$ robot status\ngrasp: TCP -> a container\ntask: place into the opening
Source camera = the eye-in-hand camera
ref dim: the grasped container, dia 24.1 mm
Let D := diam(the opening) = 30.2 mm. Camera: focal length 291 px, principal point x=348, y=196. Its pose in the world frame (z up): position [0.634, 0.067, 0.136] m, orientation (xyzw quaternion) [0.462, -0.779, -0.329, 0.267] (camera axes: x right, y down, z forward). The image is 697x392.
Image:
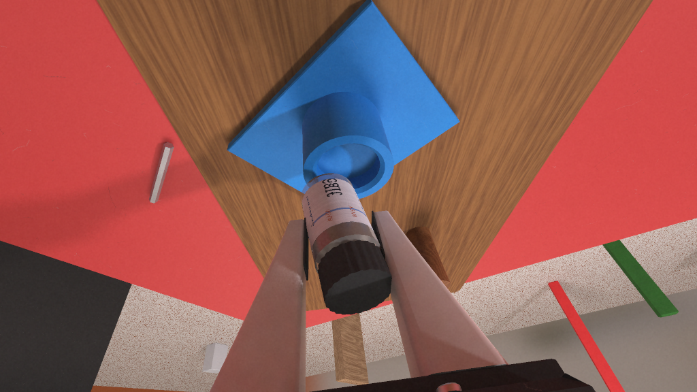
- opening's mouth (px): x=349, y=172
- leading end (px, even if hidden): x=326, y=193
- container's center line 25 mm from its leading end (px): x=339, y=230
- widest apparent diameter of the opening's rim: 64 px
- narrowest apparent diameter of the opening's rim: 45 px
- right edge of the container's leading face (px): x=348, y=188
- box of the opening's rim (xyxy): [316, 147, 380, 193]
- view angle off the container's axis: 38.1 degrees
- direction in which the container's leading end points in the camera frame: [-0.25, -0.59, 0.76]
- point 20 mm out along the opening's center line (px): x=354, y=205
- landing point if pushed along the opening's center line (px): x=325, y=178
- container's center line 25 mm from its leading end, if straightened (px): x=330, y=240

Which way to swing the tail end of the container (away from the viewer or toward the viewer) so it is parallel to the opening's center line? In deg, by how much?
11.3 degrees away

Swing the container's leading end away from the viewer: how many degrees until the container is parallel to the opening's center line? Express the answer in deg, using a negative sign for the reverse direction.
-11.3

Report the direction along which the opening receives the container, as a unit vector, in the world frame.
[0.00, 0.00, -1.00]

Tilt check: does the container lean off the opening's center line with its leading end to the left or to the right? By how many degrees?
9.0 degrees left

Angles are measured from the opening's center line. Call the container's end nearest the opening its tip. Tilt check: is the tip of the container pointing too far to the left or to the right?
left

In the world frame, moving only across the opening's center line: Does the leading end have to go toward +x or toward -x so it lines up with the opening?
-x

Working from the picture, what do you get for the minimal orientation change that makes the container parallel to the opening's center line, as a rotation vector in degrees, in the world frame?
[-13, -7, 0]

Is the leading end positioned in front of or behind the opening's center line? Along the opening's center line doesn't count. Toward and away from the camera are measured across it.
behind

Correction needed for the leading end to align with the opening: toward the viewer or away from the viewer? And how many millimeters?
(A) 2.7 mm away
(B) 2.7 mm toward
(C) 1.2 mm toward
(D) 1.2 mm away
B
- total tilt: 14.4 degrees
